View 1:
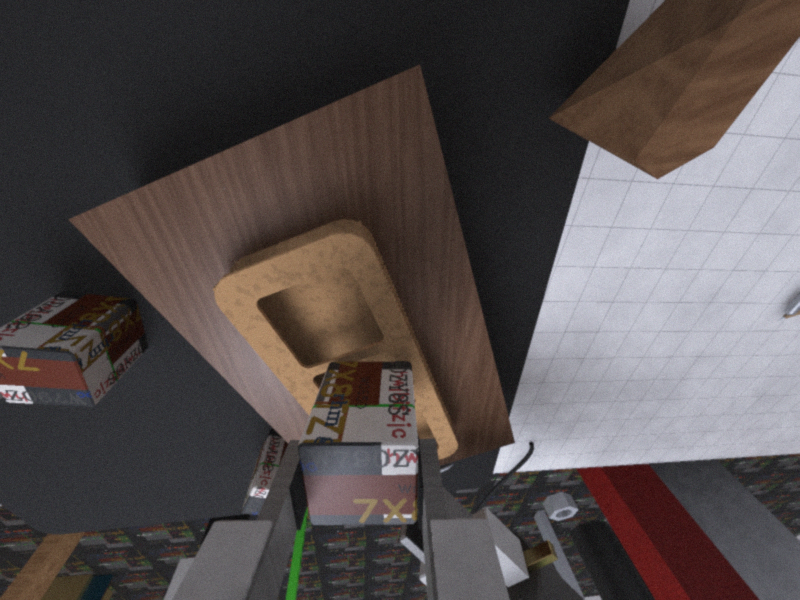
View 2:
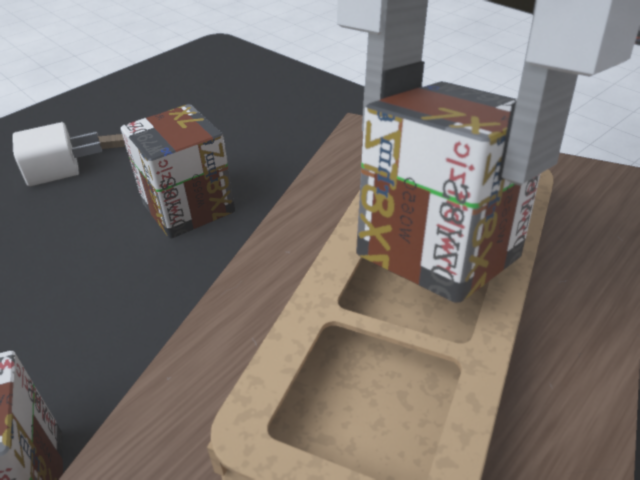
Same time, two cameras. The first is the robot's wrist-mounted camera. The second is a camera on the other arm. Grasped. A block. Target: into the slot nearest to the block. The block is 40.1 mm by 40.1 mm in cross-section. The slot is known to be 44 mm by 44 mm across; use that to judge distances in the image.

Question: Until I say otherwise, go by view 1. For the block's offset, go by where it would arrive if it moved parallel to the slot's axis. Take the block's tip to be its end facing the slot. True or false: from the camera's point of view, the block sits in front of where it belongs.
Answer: True
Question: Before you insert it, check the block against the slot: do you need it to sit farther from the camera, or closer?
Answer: Farther
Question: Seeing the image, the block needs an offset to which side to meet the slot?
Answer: The left
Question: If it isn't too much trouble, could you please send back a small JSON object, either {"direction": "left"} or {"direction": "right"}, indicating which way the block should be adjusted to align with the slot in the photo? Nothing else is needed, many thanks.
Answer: {"direction": "left"}
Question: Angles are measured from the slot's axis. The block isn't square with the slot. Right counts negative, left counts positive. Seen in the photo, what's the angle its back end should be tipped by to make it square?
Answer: -6°
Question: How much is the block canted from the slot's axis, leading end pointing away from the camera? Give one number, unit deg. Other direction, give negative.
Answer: +11
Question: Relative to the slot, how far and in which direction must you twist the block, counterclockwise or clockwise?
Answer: Twist it 20° counterclockwise.
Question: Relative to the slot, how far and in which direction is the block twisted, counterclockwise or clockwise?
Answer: It's twisted 20° clockwise.
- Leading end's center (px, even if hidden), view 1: [371, 394]
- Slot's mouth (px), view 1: [366, 391]
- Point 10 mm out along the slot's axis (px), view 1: [367, 406]
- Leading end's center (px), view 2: [438, 255]
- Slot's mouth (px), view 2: [419, 279]
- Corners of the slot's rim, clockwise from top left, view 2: [378, 224], [498, 253], [469, 347], [333, 306]
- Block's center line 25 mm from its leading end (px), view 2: [448, 186]
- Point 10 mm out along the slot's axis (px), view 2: [421, 257]
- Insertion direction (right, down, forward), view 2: [0.03, 0.75, 0.66]
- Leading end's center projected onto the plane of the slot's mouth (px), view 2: [436, 273]
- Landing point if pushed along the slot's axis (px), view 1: [371, 382]
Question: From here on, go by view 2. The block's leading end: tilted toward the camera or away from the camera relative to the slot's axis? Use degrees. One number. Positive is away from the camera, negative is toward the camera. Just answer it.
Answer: -12
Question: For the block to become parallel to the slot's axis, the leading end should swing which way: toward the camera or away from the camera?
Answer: Away
